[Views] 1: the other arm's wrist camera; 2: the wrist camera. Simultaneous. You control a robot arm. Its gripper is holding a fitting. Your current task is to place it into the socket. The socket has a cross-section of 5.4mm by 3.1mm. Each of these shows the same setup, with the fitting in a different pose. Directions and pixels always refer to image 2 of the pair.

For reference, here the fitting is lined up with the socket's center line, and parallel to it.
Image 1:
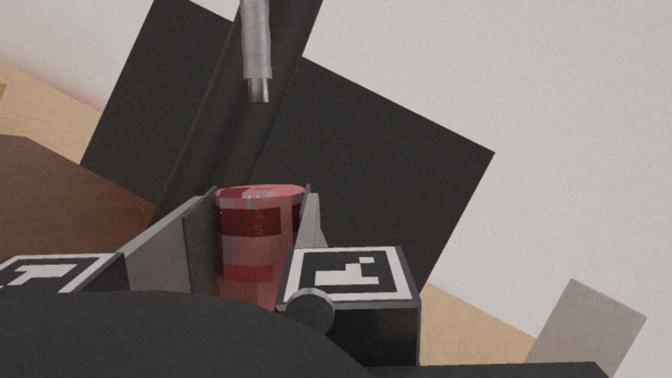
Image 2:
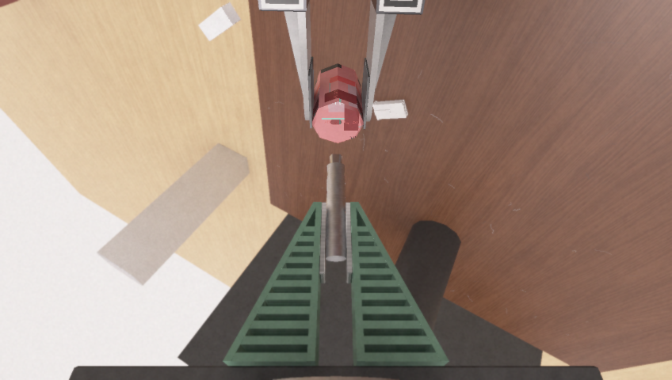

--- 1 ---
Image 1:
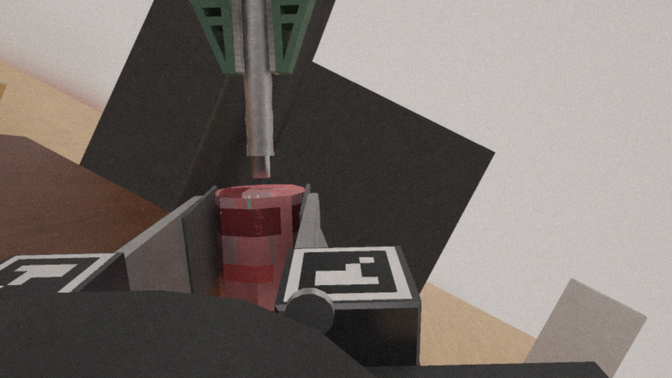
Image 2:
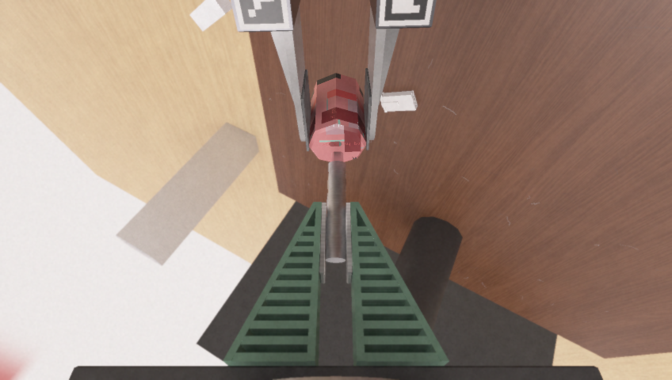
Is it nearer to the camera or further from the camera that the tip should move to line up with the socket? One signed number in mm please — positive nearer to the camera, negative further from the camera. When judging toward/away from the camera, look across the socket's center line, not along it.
+3
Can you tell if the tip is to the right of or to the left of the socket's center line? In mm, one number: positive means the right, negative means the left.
+1
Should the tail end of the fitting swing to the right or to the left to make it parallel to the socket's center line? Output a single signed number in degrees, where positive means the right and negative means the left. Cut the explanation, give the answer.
+1
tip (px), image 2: (337, 153)
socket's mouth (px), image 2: (335, 144)

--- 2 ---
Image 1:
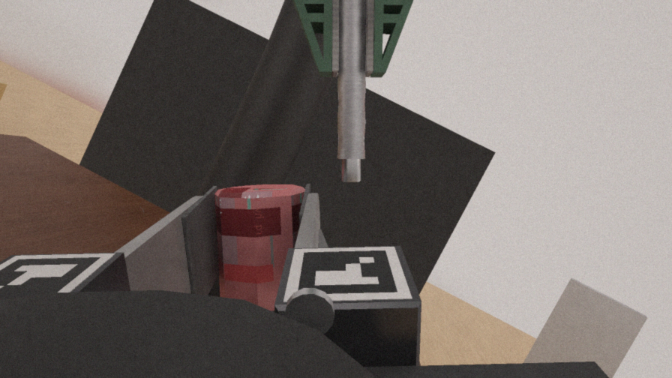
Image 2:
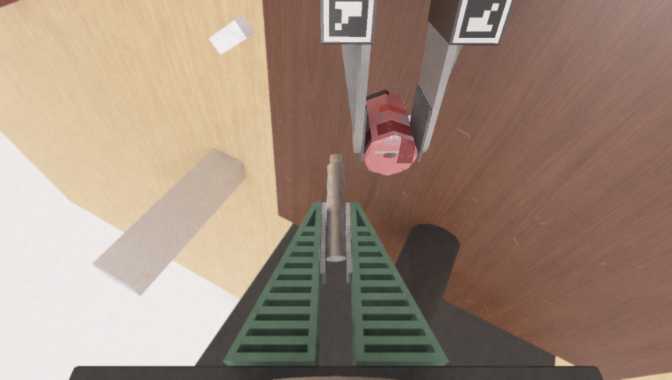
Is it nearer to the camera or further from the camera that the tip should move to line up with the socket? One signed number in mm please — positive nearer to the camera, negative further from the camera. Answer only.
-5
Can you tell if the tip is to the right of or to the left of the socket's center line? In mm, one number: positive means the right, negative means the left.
-22
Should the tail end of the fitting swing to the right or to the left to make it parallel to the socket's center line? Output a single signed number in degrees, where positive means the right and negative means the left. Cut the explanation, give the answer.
+2
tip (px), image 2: (335, 156)
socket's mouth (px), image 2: (389, 155)

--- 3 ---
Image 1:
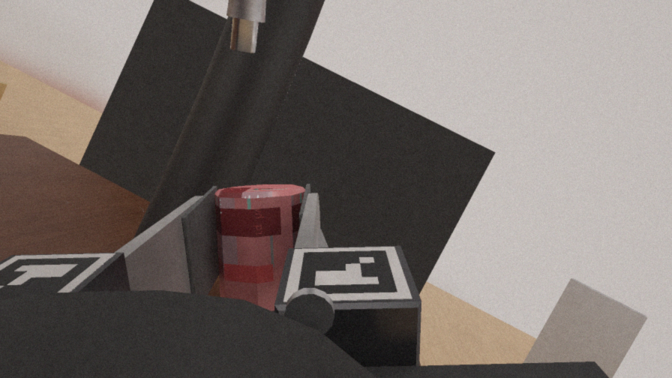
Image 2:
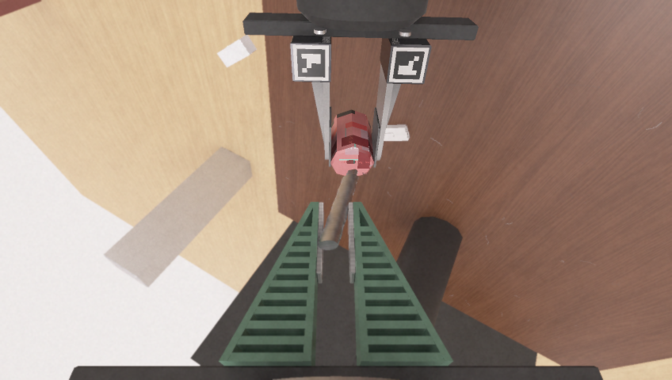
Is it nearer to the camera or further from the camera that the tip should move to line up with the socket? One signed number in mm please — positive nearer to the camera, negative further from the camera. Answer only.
-25
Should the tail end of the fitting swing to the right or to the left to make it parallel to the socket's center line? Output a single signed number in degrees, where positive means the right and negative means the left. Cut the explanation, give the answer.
+11
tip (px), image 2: (352, 171)
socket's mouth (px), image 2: (351, 162)
